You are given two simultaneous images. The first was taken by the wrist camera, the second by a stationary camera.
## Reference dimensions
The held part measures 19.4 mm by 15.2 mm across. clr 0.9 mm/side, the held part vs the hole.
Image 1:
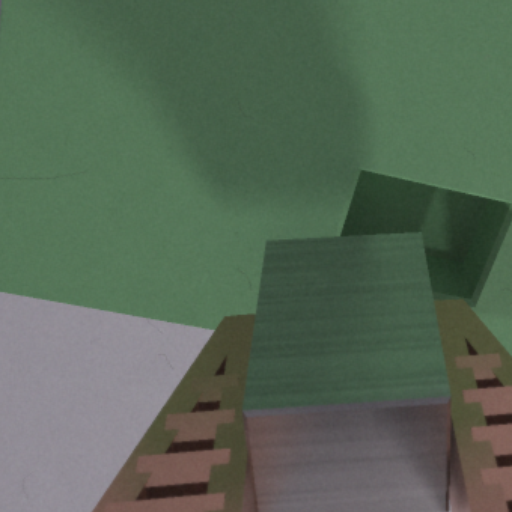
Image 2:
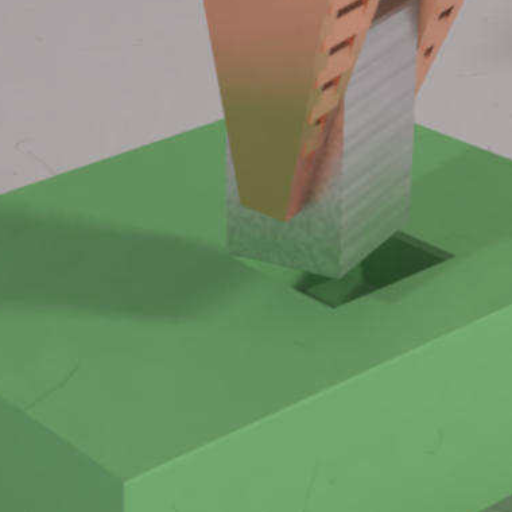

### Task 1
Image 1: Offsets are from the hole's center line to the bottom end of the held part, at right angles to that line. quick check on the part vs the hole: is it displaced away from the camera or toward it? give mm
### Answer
away from the camera, 0.9 mm
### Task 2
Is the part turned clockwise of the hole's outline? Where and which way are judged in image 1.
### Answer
No.
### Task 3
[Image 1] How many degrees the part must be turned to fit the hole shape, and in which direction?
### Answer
17° clockwise
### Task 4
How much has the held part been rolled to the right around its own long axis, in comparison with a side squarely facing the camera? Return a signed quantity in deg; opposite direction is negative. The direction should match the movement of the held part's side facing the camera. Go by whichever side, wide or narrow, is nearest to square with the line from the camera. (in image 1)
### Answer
-1
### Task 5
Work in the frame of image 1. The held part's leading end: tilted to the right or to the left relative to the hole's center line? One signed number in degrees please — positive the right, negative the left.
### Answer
-1
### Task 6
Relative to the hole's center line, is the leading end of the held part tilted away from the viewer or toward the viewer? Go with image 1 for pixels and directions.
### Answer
Away
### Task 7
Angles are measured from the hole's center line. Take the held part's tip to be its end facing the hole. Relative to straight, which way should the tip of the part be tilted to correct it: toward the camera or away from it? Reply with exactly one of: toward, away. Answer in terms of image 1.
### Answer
toward
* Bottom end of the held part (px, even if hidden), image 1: (346,284)
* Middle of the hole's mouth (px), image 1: (419,240)
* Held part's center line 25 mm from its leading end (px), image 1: (350,429)
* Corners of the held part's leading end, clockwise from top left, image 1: (270,241), (417,233), (418,324), (279,333)
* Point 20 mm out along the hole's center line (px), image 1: (433,341)
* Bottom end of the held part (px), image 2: (319,238)
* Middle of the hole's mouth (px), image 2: (342,256)
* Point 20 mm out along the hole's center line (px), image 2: (352,115)
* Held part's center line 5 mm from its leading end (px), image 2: (319,202)
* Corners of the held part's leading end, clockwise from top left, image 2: (231,254), (301,202), (404,223), (338,279)
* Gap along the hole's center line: 7.1 mm
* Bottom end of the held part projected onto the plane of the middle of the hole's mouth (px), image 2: (316,288)
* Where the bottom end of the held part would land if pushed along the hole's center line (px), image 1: (346,251)
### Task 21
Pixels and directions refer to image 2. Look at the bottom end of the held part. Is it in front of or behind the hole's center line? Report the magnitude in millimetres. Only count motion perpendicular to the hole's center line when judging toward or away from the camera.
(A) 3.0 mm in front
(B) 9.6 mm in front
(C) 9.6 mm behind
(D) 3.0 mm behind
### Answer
B
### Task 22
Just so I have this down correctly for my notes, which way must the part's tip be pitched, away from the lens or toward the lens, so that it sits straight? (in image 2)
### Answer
Away
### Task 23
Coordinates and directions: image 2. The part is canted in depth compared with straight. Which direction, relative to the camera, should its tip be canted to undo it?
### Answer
Away from the camera
